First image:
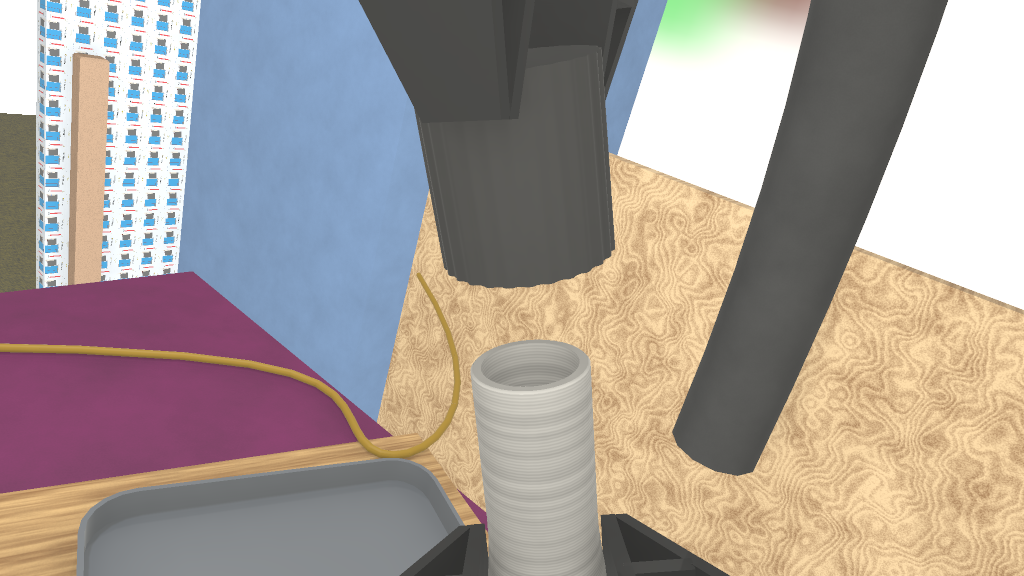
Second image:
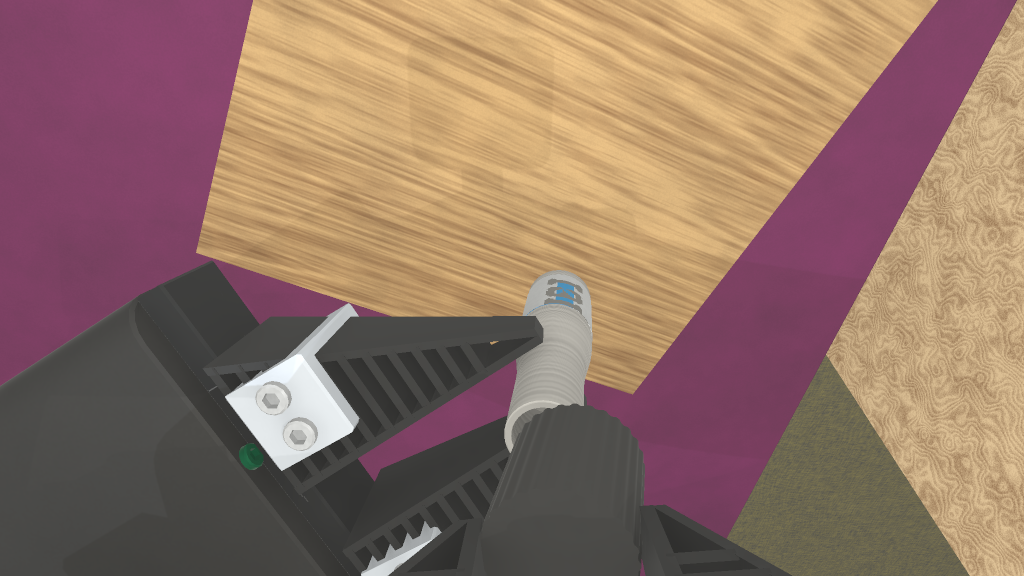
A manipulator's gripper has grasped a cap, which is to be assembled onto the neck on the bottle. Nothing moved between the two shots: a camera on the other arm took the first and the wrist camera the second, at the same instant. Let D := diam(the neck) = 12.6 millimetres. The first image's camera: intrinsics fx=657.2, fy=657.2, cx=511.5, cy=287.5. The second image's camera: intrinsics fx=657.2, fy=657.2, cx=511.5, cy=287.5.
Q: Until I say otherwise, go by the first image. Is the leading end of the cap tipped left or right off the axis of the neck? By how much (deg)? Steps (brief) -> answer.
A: Leading end at (528, 251)
10 mm back along its center line: (517, 159)
If it were straight, that would be at (521, 157)
The difference has a component of 4.7 px left
At about 9.84 px/mm, that's 4.7 / 9.84 = 0.5 mm
Its back end leans asin(0.5 / 10) = 3° that way, so its leading end points right
Answer: Right, 3°
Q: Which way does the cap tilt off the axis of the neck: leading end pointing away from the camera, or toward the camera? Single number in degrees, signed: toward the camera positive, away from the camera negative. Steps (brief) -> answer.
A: Leading end at (528, 251)
10 mm back along its center line: (517, 159)
If it were straight, that would be at (521, 157)
The difference has a component of 1.4 px toward the camera
At about 1.41 px/mm, that's 1.4 / 1.41 = 1.0 mm
Its back end leans asin(1.0 / 10) = 6° that way, so its leading end points away from the camera
Answer: -6
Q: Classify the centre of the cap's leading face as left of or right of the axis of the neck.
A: Right
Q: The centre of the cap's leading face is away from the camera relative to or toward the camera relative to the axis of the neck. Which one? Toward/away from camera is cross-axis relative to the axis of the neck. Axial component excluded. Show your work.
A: The first image: leading end at (528, 251), neck at (530, 363)
The second image: leading end at (577, 462), neck at (543, 437)
Let g be the gap along the axis, d the offset away from the first image's camera, and s the offset to the right in the first image
s ≈ 0.8 mm
In the first image it looks 11.9 mm out along the axis: 0.9 g + 0.43 d = 11.9
In the second image it looks 5.1 mm across the axis (right is positive): 0.81 d + 0.59 s = 5.1
Solving: g = 10.5 mm, d = 5.7 mm
Answer: Away
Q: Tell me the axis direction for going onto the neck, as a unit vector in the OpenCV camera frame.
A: [0.08, 0.94, 0.33]
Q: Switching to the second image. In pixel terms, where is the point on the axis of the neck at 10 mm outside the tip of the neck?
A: (539, 473)
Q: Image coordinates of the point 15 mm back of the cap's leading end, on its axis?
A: (563, 532)
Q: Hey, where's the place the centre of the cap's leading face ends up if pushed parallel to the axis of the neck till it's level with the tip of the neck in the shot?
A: (578, 425)
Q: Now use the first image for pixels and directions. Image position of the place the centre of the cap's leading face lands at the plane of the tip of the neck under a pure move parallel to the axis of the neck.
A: (535, 340)
